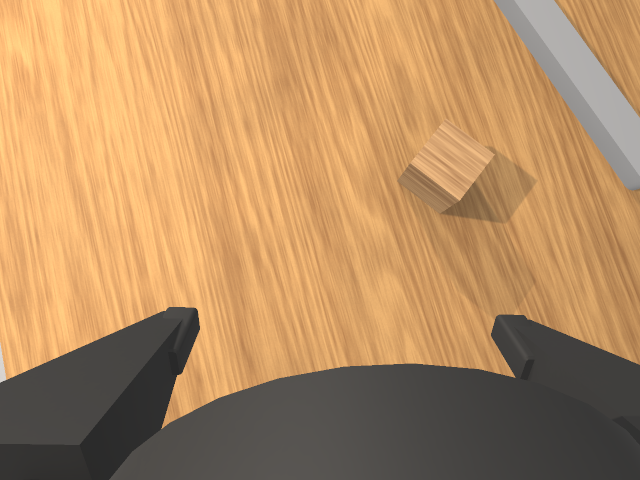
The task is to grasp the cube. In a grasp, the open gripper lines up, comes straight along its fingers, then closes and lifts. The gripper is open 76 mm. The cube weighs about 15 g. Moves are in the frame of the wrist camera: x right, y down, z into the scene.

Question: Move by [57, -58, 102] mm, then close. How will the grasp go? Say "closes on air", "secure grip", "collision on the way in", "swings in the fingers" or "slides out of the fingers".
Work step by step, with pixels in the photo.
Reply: Open fingertips: [371, 167] and [516, 171]
Their height above the table: 15 mm
Way in: clear.
The fingers overlap it by 19 mm from their tips.
Width at the pads: 39 mm
Once gripped, the pads press on it about 10° from head-on.
Weight: about 15 g
Center of mass: [442, 168]
The pads can hold that.
Answer: secure grip
